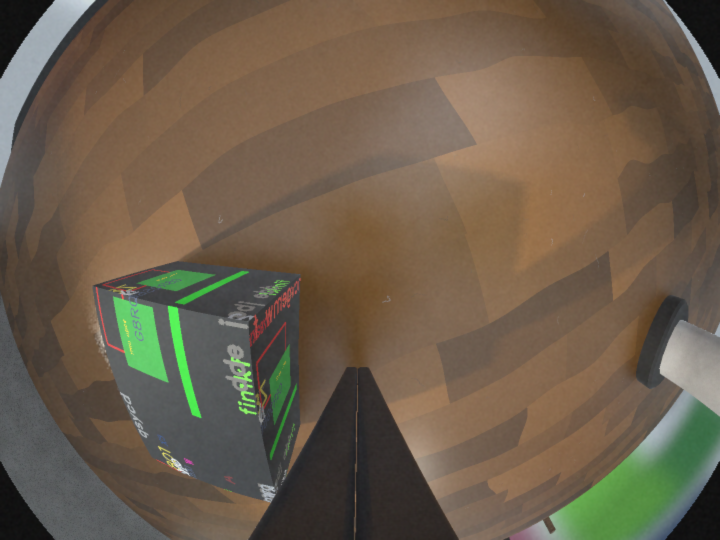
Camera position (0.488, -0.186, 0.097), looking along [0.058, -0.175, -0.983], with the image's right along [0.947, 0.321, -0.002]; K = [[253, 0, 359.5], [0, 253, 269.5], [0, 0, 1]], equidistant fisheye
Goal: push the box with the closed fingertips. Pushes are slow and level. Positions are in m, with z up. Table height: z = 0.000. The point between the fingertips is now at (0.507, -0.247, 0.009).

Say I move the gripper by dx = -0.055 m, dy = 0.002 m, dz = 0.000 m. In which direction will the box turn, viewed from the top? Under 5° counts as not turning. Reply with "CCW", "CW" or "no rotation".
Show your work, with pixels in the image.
The push goes from (357, 380) to (235, 334).
In the image, it goes mostly left.
The center of mass is at (210, 379). Projected to the push's height, it's at (227, 360).
The push's line passes above the center of mass.
Pushing left, above the center of mass, turns it counterclockwise.
Answer: CCW
